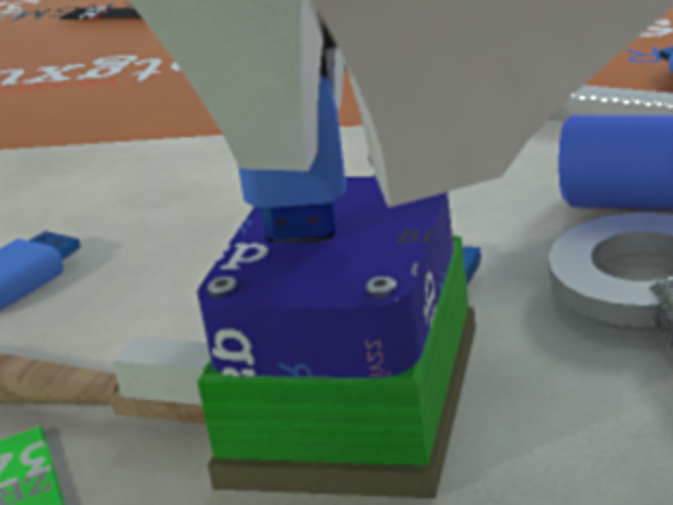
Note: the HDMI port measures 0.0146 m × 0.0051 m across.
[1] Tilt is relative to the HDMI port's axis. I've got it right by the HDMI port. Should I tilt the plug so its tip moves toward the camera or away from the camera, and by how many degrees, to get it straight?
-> Tip toward the camera, 7°
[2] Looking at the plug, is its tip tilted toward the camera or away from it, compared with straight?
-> away
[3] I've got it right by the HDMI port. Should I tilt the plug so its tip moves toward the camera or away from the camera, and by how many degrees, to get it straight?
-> Tip toward the camera, 7°
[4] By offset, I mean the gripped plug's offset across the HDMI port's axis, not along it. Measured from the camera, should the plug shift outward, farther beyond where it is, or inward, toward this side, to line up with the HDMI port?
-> Outward
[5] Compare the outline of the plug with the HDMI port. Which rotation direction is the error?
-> Counterclockwise
